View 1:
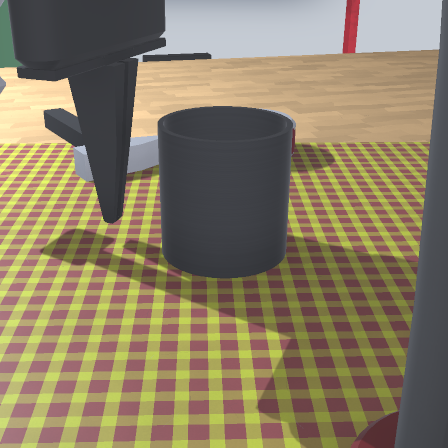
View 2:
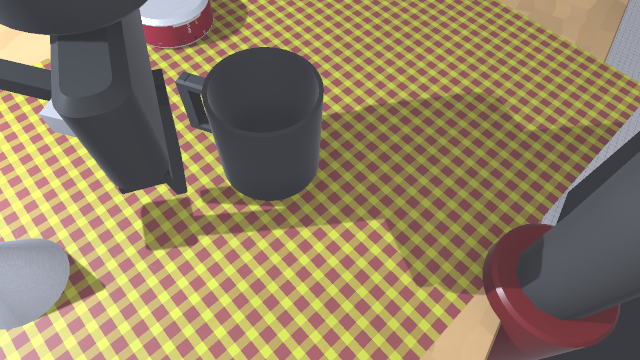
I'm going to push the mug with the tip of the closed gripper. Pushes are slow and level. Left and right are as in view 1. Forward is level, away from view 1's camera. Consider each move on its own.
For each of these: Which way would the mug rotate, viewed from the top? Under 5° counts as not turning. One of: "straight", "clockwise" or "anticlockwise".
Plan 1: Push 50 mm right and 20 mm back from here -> anticlockwise
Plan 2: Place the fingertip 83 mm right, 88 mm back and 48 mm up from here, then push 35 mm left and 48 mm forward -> clockwise
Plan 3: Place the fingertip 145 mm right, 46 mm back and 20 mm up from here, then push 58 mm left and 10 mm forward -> clockwise
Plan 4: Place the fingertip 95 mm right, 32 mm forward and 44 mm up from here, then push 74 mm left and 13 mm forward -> anticlockwise
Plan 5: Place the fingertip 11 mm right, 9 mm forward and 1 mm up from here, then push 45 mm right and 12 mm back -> straight
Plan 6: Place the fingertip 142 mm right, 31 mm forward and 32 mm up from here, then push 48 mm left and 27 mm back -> straight
